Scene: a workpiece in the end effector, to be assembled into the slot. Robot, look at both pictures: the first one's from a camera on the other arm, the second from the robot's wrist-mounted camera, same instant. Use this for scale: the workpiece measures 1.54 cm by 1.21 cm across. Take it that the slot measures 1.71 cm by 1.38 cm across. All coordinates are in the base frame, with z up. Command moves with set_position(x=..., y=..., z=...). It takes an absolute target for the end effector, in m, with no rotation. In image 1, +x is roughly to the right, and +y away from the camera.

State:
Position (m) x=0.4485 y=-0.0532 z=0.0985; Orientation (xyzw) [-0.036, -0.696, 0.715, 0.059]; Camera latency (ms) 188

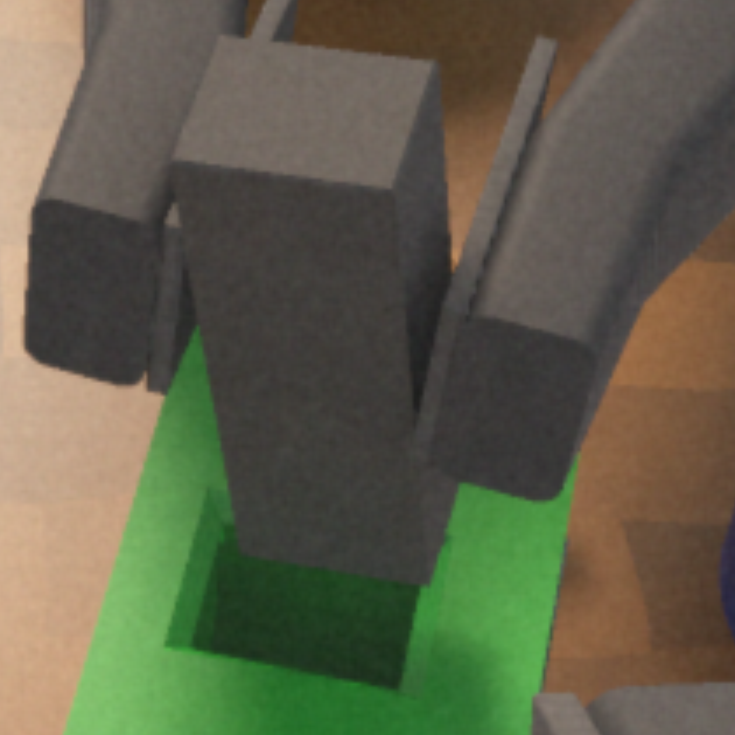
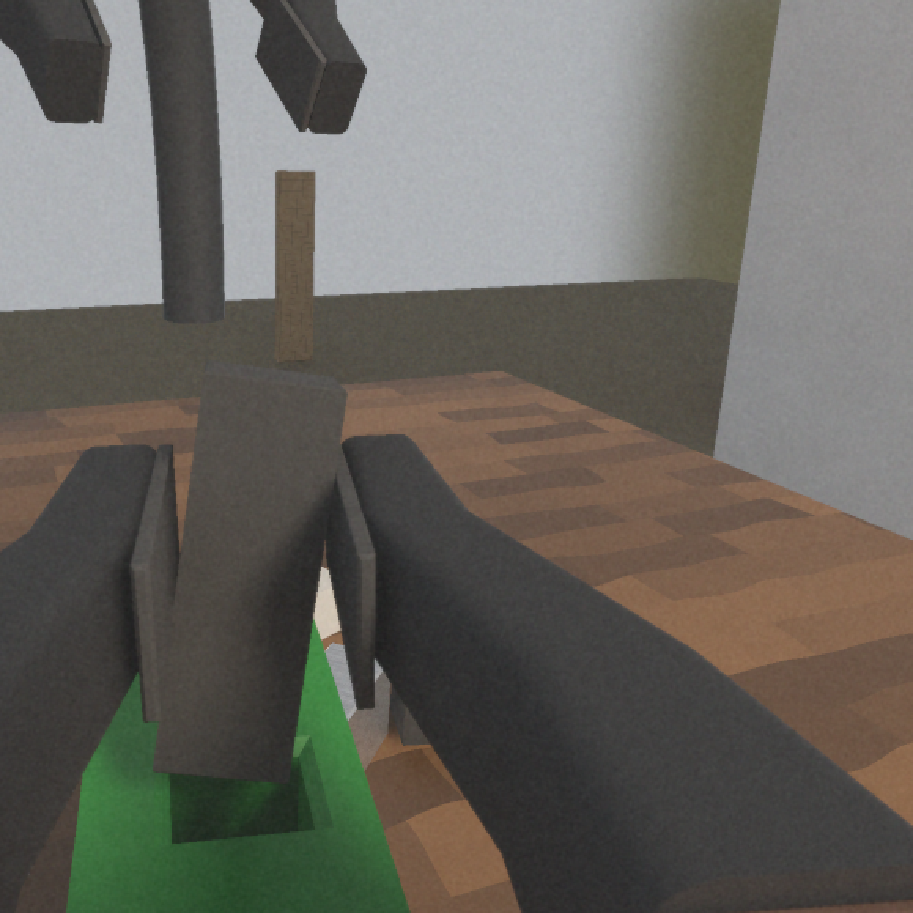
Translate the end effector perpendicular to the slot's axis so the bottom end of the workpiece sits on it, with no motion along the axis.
set_position(x=0.4461, y=-0.0559, z=0.0985)
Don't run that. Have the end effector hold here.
set_position(x=0.4485, y=-0.0532, z=0.0985)
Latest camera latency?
188 ms
